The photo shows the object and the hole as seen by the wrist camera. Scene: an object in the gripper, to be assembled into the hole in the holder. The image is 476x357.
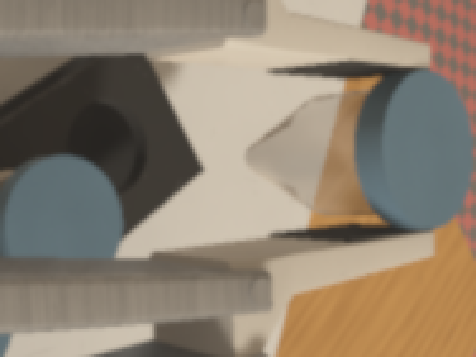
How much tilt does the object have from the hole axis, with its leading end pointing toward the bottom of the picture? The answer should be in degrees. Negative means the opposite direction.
0
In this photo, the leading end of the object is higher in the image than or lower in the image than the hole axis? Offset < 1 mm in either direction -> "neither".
Lower
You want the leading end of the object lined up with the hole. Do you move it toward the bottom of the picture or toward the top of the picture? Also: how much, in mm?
Up, 5.3 mm
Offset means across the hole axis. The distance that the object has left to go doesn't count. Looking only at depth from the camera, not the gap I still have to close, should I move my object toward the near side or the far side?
Toward the near side.
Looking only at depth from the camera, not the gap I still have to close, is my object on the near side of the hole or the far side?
It's on the far side.
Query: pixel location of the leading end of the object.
[255, 158]
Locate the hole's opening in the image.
[108, 147]
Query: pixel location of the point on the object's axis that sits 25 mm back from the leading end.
[329, 154]
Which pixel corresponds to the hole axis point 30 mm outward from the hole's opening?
[169, 143]
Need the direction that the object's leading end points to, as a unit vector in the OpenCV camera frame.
[-0.78, 0.05, 0.63]
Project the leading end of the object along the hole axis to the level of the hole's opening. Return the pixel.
[133, 164]
